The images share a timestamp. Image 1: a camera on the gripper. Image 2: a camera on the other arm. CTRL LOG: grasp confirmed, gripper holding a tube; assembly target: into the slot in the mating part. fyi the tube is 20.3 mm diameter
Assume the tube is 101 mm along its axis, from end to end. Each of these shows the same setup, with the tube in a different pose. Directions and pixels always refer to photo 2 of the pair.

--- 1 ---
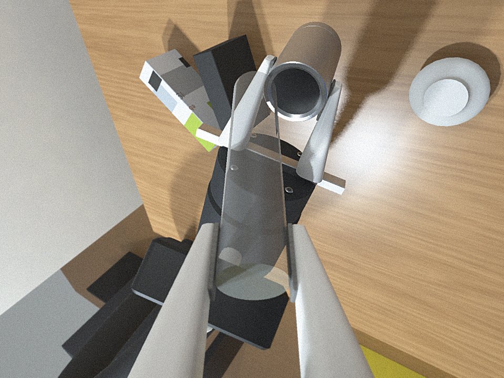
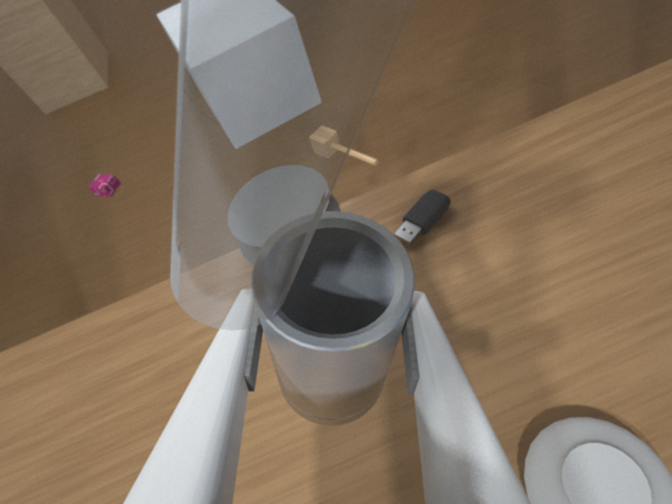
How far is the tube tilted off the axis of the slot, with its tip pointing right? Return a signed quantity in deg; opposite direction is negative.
-17
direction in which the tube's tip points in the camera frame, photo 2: [-0.31, 0.58, 0.75]

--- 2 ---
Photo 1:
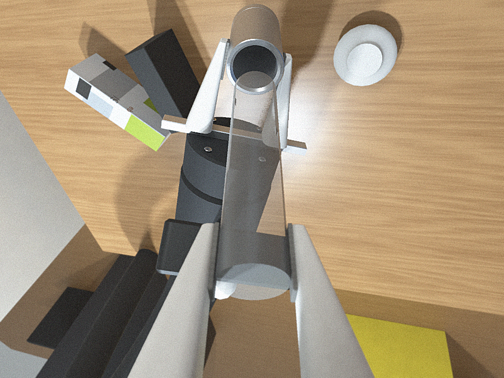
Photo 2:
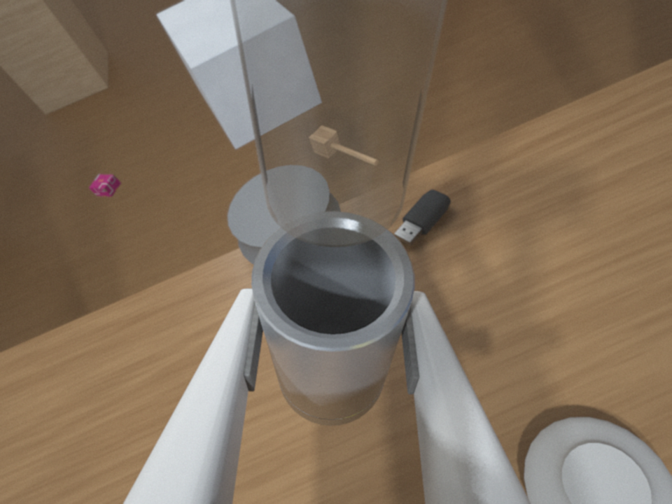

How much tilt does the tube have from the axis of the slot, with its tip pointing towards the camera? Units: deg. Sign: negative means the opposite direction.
0

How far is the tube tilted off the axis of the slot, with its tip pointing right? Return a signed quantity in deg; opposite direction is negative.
0
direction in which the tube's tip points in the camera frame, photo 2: [-0.01, 0.57, 0.82]
